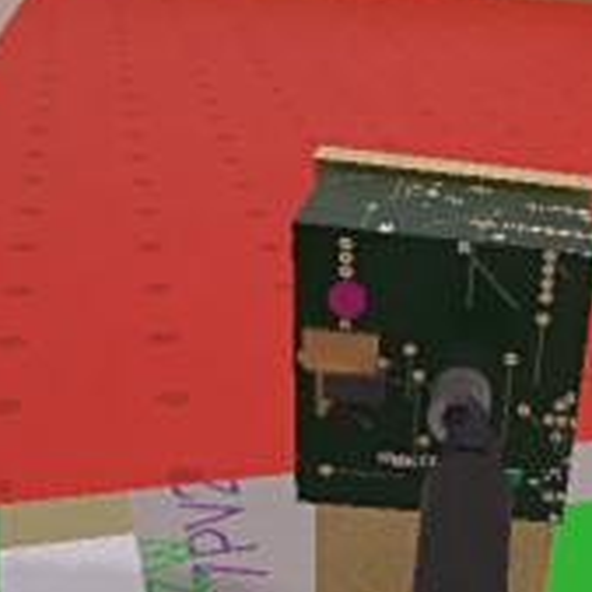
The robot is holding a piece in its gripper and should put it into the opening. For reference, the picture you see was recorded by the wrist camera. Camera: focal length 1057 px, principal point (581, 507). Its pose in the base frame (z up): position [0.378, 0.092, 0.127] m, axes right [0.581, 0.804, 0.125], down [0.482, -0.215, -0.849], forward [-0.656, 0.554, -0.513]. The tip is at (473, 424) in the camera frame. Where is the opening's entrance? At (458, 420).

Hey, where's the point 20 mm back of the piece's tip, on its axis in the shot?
(466, 511)
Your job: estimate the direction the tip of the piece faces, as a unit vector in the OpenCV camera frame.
[-0.05, -0.52, 0.85]
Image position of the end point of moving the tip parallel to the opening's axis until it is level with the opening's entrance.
(473, 423)
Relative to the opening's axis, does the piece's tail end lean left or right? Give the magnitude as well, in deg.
0.0°
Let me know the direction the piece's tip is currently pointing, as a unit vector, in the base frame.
[-0.84, 0.54, 0.00]
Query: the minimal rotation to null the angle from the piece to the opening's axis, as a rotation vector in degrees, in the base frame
[0, 0, 0]
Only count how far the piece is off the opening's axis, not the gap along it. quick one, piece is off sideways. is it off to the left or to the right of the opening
to the right
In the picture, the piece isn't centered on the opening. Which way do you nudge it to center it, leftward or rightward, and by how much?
Leftward, 1.8 mm
